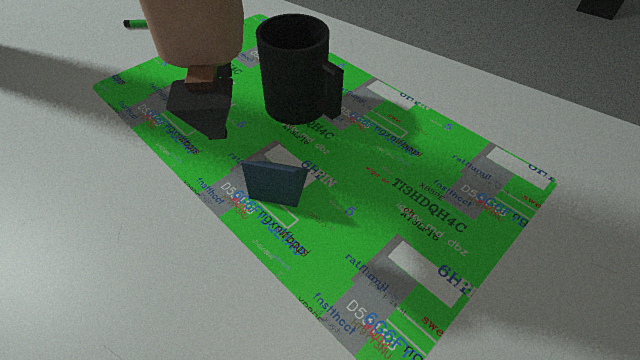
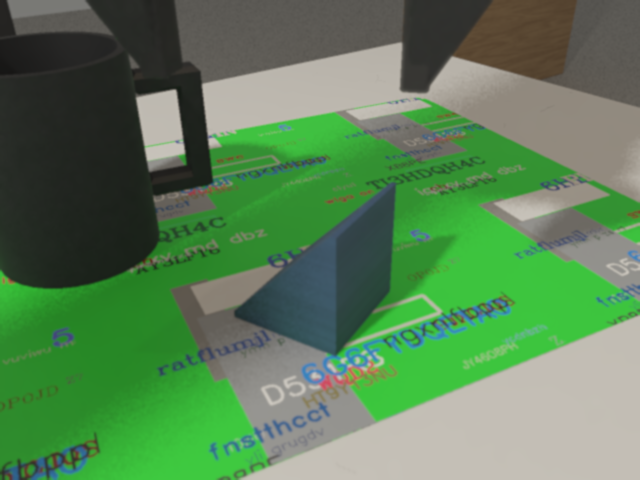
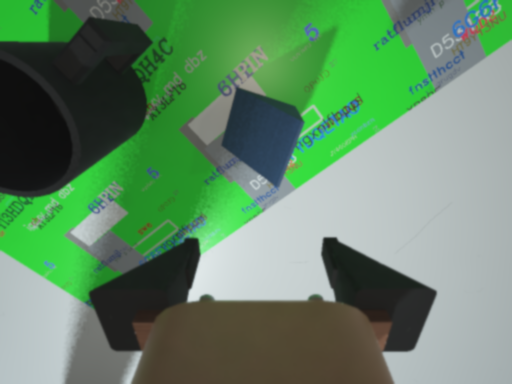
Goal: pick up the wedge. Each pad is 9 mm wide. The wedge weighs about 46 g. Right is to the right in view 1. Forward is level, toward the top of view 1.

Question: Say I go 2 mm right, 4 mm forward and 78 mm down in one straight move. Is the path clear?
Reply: Yes.
